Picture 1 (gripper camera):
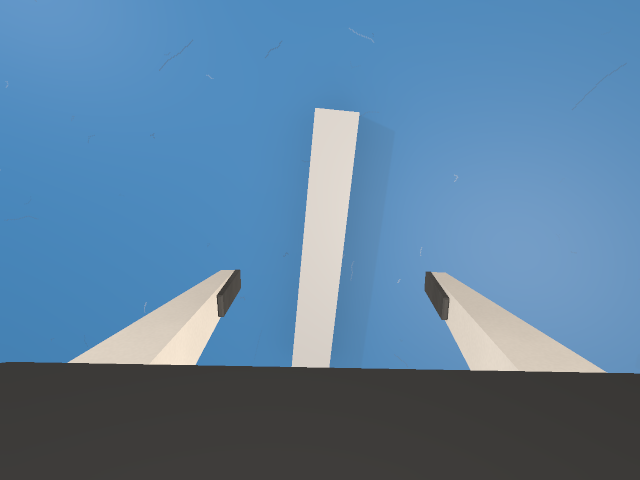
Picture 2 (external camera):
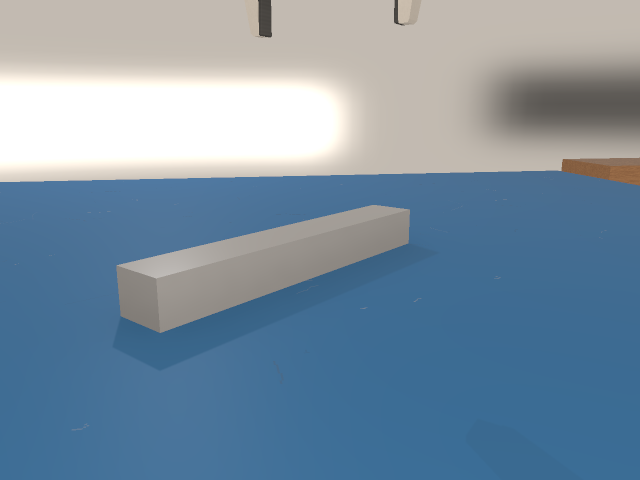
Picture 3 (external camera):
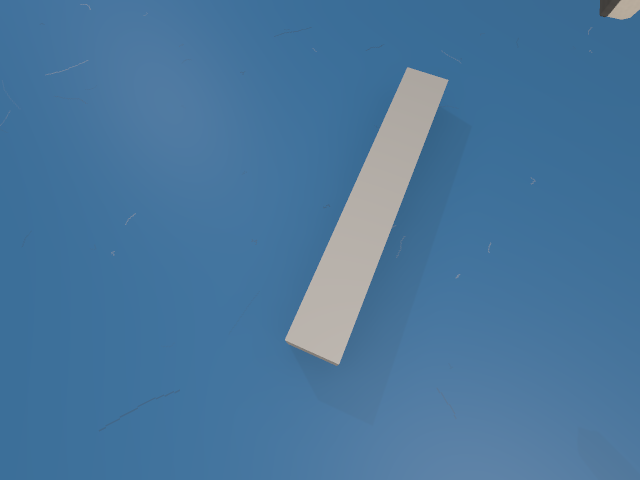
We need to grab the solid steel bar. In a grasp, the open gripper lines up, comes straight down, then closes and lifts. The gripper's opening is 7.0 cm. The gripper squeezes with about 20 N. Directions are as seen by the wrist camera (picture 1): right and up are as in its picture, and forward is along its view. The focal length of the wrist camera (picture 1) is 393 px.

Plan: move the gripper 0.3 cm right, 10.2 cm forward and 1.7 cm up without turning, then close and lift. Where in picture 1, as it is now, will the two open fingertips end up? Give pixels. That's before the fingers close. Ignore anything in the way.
(277, 236) and (387, 237)

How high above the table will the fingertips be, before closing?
0.8 cm

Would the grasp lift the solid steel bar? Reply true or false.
true

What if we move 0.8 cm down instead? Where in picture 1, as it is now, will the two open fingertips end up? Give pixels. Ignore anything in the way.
(241, 300) and (424, 302)

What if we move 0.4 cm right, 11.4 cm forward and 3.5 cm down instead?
(281, 313) and (385, 314)

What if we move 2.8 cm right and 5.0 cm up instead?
(313, 147) and (498, 147)

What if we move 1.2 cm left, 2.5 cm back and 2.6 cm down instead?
(188, 368) and (407, 372)

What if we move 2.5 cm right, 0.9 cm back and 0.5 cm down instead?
(305, 295) and (502, 298)

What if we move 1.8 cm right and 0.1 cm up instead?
(288, 276) and (473, 278)

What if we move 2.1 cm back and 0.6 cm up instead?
(228, 266) and (441, 268)
